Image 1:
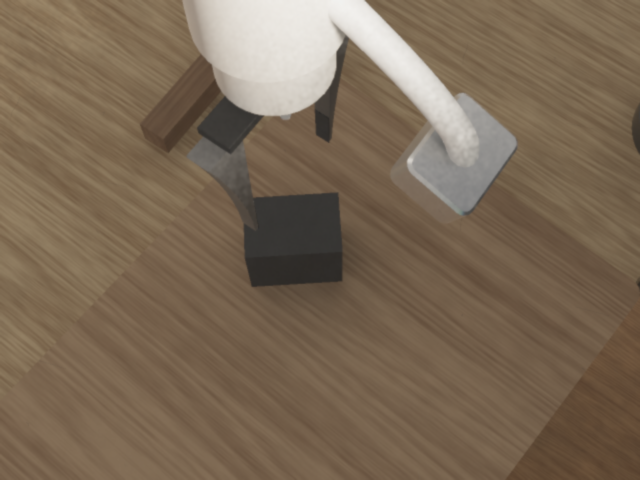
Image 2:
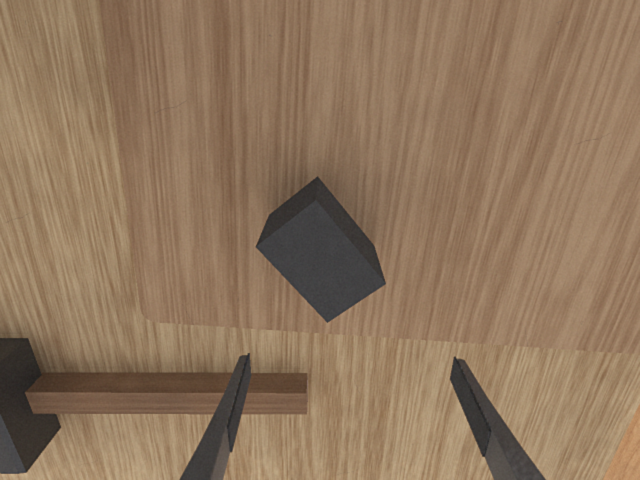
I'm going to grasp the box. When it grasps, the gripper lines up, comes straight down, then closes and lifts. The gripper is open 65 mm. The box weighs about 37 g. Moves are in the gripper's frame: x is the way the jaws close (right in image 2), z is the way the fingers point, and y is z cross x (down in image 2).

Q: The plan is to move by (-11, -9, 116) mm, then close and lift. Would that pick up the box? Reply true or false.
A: false

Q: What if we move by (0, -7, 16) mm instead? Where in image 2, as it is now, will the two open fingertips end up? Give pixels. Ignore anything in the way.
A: (257, 317) and (440, 320)

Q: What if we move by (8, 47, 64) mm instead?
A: (293, 351) and (416, 353)

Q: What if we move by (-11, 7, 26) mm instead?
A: (235, 332) and (400, 335)

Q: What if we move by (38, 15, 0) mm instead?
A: (365, 400) and (558, 404)
